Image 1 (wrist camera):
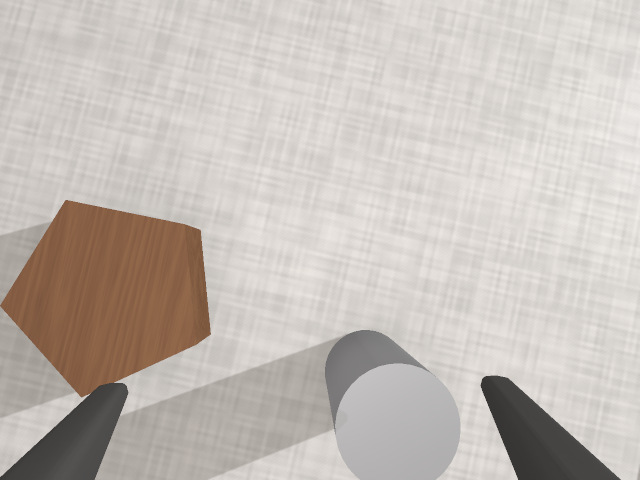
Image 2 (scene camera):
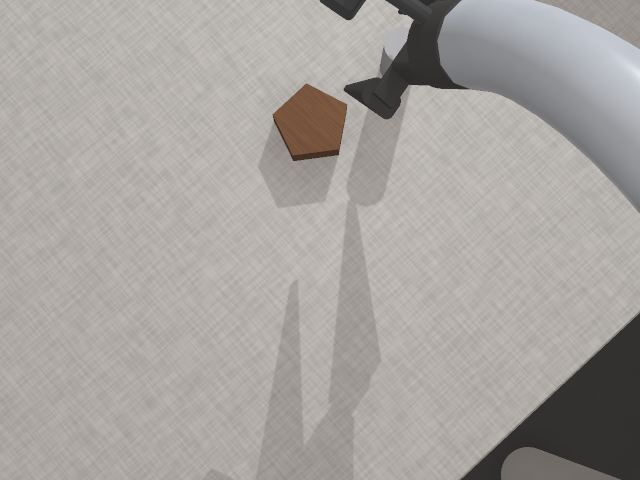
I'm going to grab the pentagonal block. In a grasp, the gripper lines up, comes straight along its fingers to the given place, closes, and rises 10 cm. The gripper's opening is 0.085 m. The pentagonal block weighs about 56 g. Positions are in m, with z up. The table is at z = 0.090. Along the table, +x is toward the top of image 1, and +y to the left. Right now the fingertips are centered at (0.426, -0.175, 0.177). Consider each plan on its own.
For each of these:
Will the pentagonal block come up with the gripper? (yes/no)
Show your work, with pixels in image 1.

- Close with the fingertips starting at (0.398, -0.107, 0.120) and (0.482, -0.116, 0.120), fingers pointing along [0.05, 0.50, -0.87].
Open fingertips: (117, 425) and (147, 194)
Their height above the table: 0.030 m
Way in: clear.
Between the pads: nothing. They close 0.004 m short of it.
Answer: no

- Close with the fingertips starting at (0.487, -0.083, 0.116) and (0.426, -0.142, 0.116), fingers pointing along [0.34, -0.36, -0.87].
Open fingertips: (66, 181) and (217, 344)
Their height above the table: 0.026 m
Way in: clear.
The fingers overlap it by 0.001 m from their tips.
They meet a corner or a slope.
That's too steep for friction to hold.
Answer: no

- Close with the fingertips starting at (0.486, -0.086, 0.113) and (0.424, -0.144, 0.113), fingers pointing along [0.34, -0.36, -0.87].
Open fingertips: (77, 187) and (225, 346)
Their height above the table: 0.023 m
Way in: clear.
The fingers overlap it by 0.005 m from their tips.
They meet a corner or a slope.
That's too steep for friction to hold.
Answer: no

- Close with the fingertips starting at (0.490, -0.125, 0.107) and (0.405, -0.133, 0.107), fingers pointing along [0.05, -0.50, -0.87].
Open fingertips: (184, 181) and (200, 393)
Their height above the table: 0.017 m
Way in: clear.
The fingers overlap it by 0.011 m from their tips.
Width at the pads: 0.051 m
Once gripped, the pads press on it about 20° from head-on.
Weight: about 56 g
Center of mass: (120, 291)
The pads can hold that.
Answer: yes

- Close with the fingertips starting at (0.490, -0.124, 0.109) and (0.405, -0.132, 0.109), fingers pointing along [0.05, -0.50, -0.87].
Open fingertips: (180, 180) and (196, 394)
Their height above the table: 0.019 m
Way in: clear.
The fingers overlap it by 0.009 m from their tips.
Width at the pads: 0.051 m
Once gripped, the pads press on it about 20° from head-on.
Weight: about 56 g
Center of mass: (120, 291)
The pads can hold that.
Answer: yes

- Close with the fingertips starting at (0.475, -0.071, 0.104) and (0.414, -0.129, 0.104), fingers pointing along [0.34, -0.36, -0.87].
Open fingertips: (51, 216) and (192, 369)
Their height above the table: 0.014 m
Way in: clear.
The fingers overlap it by 0.015 m from their tips.
Width at the pads: 0.067 m
Once gripped, the pads press on it about 20° from head-on.
Weight: about 56 g
Center of mass: (120, 291)
The pads can hold that.
Answer: yes

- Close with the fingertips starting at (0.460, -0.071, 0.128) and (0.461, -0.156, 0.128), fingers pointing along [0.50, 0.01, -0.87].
Open fingertips: (8, 251) and (252, 249)
Their height above the table: 0.038 m
Way in: clear.
Between the pads: nothing. They close 0.013 m short of it.
Answer: no

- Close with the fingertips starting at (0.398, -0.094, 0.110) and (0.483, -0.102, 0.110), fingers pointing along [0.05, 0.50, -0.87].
Open fingertips: (94, 414) and (124, 196)
Their height above the table: 0.020 m
Way in: clear.
The fingers overlap it by 0.008 m from their tips.
Width at the pads: 0.069 m
Once gripped, the pads press on it about 20° from head-on.
Weight: about 56 g
Center of mass: (120, 291)
The pads can hold that.
Answer: yes
